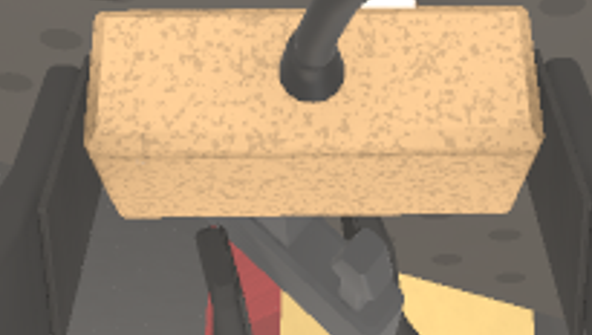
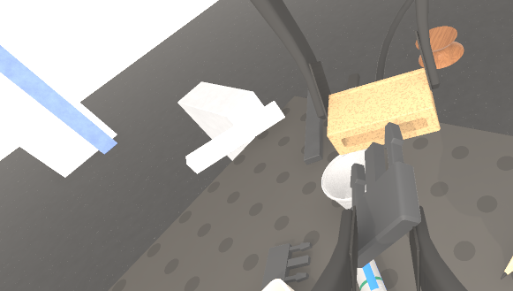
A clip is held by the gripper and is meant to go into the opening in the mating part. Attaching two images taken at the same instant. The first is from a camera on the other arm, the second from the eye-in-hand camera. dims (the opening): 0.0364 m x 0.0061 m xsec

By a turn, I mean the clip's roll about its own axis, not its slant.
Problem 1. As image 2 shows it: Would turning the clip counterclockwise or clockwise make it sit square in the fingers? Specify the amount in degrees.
32° counterclockwise
